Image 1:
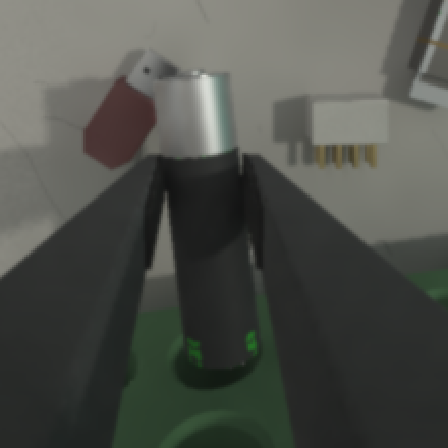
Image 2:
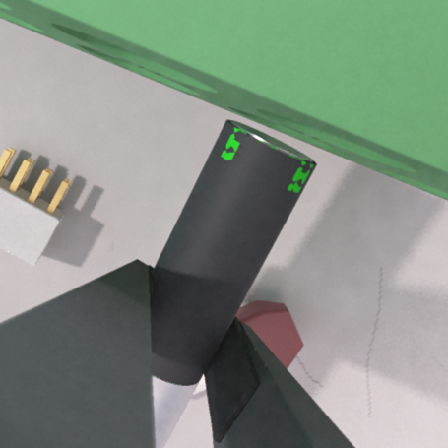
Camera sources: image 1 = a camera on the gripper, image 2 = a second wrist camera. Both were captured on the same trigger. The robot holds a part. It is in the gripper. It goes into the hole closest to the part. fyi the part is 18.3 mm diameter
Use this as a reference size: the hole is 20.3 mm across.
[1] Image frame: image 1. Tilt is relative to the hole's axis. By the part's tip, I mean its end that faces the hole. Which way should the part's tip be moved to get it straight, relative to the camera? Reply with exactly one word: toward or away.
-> away
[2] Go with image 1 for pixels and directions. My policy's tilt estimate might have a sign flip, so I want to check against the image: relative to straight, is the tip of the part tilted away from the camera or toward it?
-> The tip is tilted toward the camera.
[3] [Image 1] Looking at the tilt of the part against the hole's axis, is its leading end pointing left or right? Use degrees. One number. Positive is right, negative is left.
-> -4
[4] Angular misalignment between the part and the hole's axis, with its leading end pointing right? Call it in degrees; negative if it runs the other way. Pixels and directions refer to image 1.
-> -4
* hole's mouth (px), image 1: (214, 351)
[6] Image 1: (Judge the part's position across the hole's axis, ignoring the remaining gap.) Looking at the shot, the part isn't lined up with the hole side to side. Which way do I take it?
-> Left
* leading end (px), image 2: (272, 140)
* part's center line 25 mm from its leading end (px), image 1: (210, 243)
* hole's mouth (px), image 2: (288, 131)
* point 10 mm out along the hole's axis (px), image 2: (266, 182)
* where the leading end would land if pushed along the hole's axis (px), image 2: (278, 126)
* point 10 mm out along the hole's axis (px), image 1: (207, 314)
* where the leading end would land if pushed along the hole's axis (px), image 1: (224, 355)
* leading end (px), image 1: (222, 345)
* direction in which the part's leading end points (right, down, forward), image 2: [0.42, -0.87, -0.26]
